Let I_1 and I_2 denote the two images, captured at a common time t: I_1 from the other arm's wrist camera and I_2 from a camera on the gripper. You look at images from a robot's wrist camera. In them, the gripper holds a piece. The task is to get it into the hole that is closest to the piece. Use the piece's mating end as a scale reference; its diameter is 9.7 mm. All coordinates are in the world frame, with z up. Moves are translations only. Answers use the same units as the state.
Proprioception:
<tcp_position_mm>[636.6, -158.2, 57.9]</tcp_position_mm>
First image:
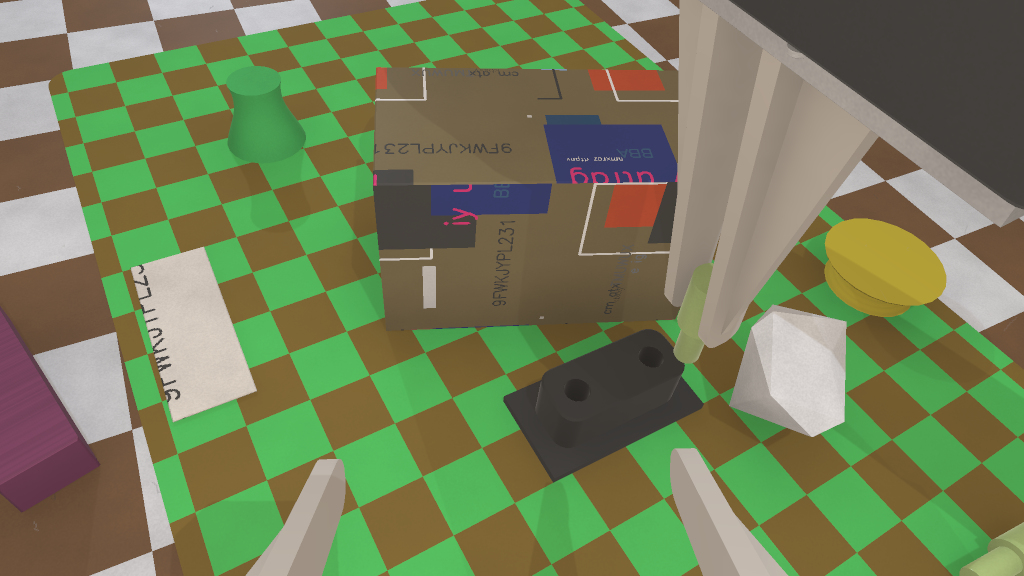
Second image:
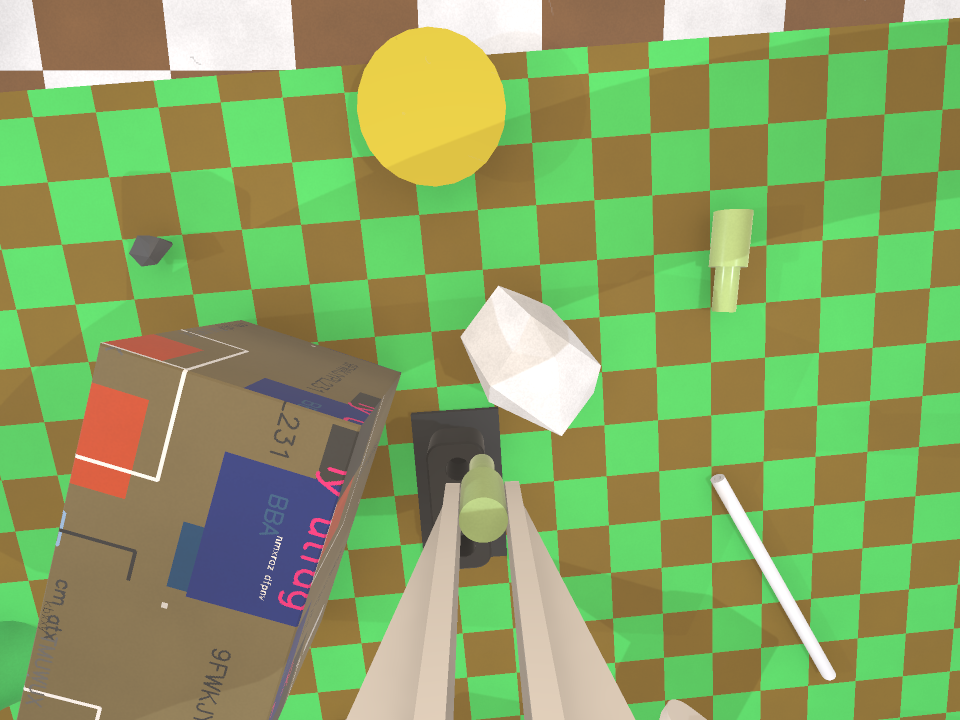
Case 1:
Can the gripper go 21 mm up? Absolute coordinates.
[636.6, -158.2, 78.9]
